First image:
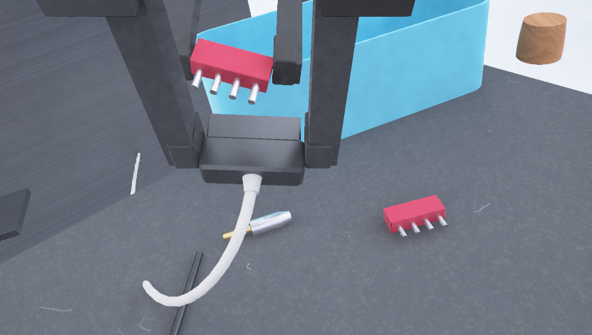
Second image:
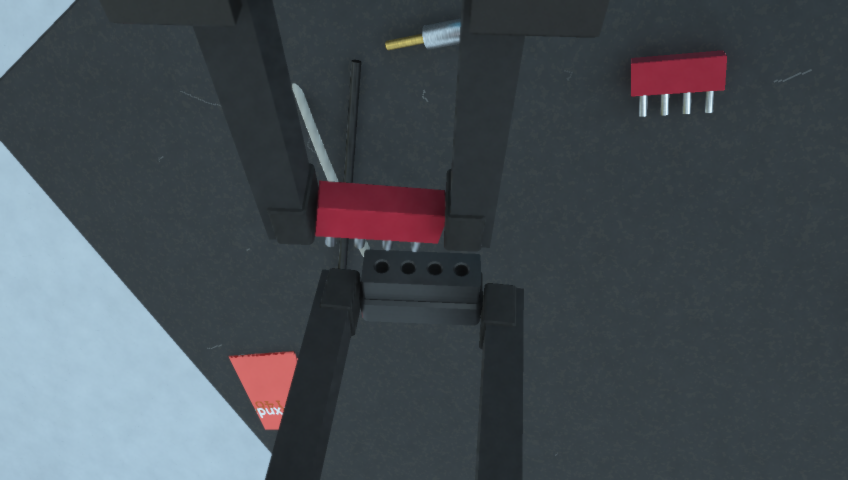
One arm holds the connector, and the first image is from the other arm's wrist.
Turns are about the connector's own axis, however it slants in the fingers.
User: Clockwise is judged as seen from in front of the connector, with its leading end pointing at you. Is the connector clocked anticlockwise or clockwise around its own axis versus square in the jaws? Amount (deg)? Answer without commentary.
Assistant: 6° clockwise

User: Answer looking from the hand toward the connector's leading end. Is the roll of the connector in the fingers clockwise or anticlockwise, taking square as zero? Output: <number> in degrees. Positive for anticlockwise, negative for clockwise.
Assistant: 6

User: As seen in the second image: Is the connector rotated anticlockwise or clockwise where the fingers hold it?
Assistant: anticlockwise
